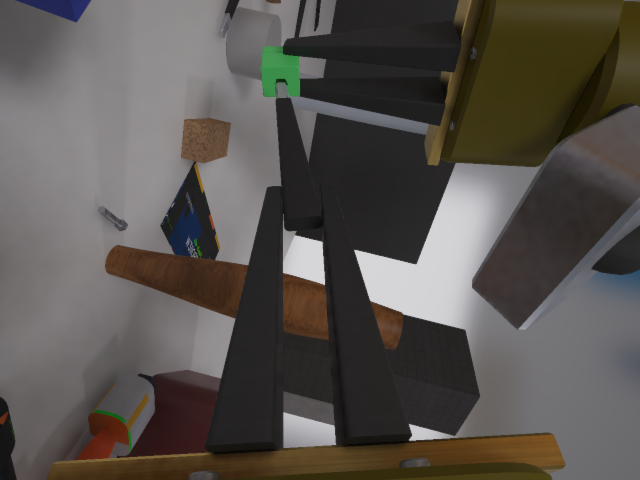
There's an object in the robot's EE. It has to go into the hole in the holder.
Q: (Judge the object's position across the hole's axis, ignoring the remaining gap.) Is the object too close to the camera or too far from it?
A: Too close
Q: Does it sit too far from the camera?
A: No.
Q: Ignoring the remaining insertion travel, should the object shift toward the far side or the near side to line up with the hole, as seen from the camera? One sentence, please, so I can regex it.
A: It should shift toward the far side.
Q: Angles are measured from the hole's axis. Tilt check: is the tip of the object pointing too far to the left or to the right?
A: left
